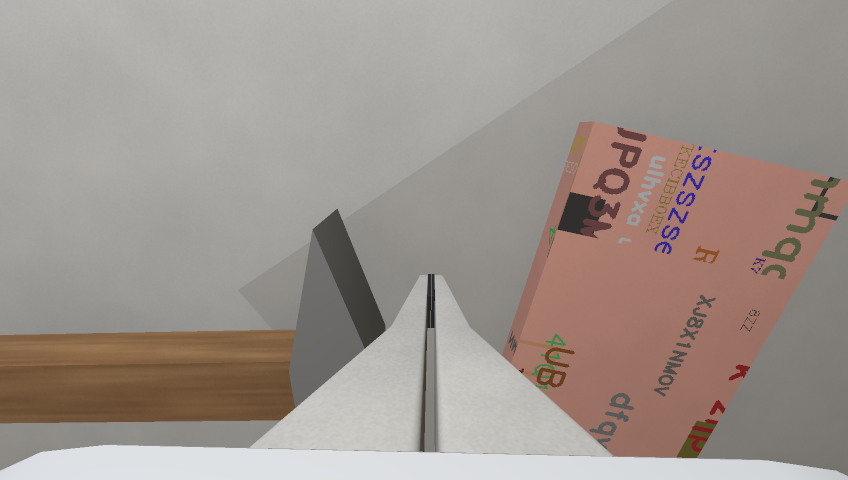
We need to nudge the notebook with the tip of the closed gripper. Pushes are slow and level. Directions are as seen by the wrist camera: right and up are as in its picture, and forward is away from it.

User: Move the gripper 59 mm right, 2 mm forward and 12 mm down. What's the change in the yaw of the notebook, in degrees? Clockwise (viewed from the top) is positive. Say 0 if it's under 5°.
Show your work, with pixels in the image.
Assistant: The push goes from [431, 288] to [570, 315].
In the image, it goes mostly right.
The center of mass is at [633, 329].
The push's line passes through the center of mass.
Pushing right, through the center of mass, slides it with almost no turn.
Answer: 0

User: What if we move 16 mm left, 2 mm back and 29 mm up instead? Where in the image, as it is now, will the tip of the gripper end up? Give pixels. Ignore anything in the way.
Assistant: [393, 218]

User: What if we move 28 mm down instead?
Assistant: [431, 356]

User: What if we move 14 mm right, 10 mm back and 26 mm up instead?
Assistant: [467, 223]
